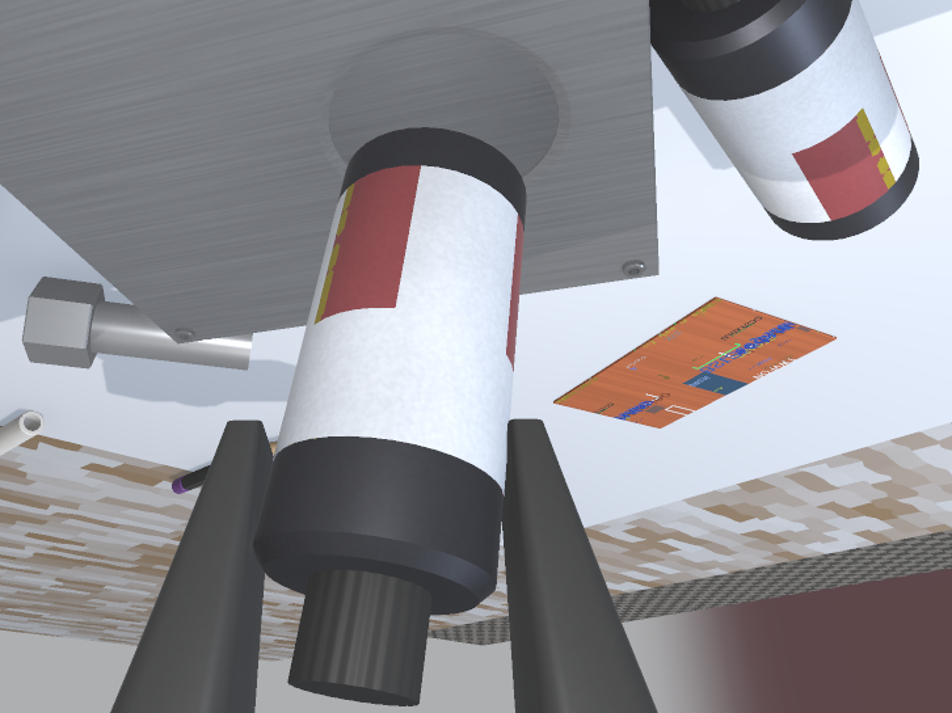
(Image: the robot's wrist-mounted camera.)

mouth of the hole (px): (443, 131)
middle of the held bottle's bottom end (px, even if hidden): (436, 186)
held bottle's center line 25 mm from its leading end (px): (416, 308)
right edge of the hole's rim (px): (558, 129)
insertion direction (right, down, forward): [0.01, -0.85, 0.53]
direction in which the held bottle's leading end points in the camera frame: [0.14, -0.83, 0.54]
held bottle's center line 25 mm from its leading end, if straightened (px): (437, 310)
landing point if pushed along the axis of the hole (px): (435, 136)
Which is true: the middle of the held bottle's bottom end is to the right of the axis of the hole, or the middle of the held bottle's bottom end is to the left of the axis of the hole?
left
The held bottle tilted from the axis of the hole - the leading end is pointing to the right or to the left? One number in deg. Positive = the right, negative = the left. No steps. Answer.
7
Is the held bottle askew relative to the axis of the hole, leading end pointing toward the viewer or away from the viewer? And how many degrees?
1° away
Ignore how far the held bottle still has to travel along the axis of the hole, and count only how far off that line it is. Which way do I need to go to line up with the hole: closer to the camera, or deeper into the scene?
Closer to the camera.
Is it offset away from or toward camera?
Away
